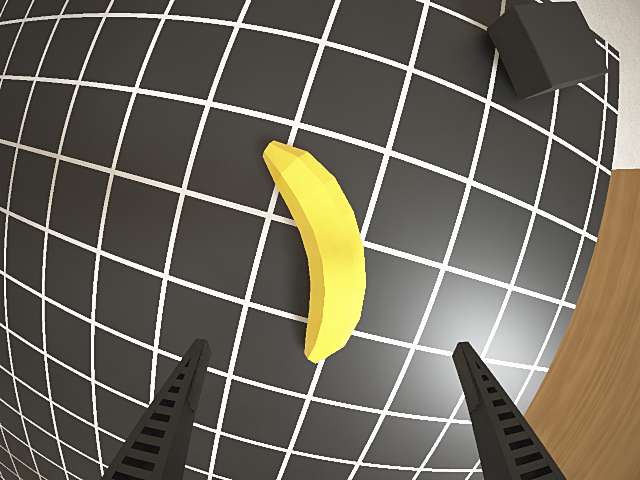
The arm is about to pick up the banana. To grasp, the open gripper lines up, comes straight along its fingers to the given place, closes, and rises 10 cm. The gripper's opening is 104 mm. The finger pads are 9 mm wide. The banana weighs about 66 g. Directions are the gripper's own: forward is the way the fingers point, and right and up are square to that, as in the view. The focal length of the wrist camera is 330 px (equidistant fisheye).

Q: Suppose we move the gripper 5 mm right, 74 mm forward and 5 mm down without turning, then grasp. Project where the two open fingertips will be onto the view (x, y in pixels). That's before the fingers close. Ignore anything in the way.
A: (250, 254) and (423, 258)

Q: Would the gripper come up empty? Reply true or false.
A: false
